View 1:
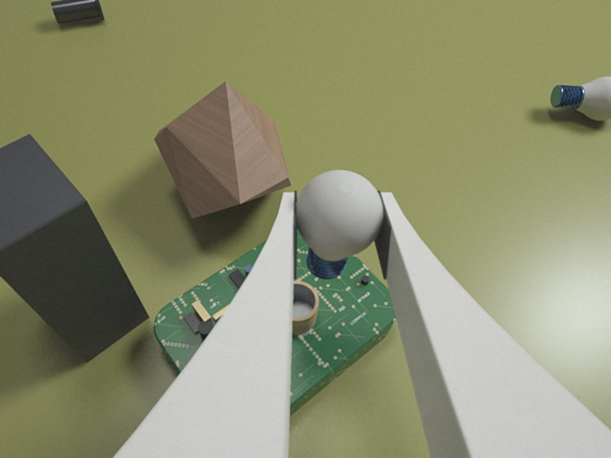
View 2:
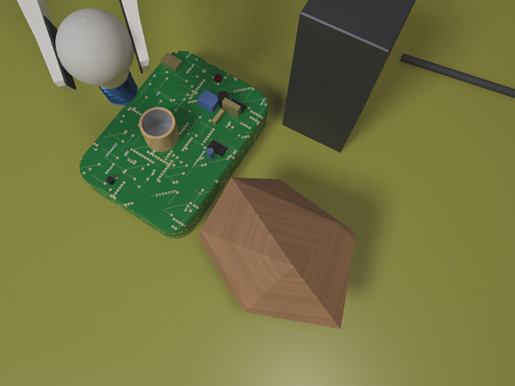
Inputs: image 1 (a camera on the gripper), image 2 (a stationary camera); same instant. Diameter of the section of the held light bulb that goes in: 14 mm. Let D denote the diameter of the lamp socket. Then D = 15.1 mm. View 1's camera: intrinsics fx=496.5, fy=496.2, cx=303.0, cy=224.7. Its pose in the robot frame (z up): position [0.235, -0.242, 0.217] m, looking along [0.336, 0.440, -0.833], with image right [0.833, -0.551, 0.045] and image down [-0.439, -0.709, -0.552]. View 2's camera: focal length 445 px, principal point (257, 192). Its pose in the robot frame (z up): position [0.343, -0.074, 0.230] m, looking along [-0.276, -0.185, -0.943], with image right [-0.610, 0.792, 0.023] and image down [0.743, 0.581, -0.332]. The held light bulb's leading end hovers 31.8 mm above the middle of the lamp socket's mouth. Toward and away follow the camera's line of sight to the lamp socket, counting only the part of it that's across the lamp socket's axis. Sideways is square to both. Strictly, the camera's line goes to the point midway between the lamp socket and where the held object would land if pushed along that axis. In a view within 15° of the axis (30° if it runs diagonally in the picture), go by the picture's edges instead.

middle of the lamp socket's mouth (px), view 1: (297, 300)
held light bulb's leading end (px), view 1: (325, 263)
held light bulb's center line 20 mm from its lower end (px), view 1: (333, 232)
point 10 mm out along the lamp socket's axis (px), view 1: (297, 289)
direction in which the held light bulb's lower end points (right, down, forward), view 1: [-0.10, 0.55, 0.83]
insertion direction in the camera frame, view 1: [-0.04, 0.55, 0.83]
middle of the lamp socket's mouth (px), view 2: (157, 122)
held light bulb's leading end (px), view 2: (122, 91)
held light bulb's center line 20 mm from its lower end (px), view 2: (105, 64)
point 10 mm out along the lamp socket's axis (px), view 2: (153, 112)
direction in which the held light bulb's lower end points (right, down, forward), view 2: [0.02, 0.31, 0.95]
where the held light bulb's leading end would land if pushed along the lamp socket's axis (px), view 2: (139, 127)
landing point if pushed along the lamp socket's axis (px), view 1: (319, 301)

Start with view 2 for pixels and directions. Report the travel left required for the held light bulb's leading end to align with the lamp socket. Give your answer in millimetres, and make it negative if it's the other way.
-8.8

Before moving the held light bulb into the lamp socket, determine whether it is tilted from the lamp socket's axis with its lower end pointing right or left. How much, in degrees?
3° right

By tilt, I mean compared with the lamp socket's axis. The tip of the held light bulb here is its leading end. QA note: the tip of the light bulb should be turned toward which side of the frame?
Left
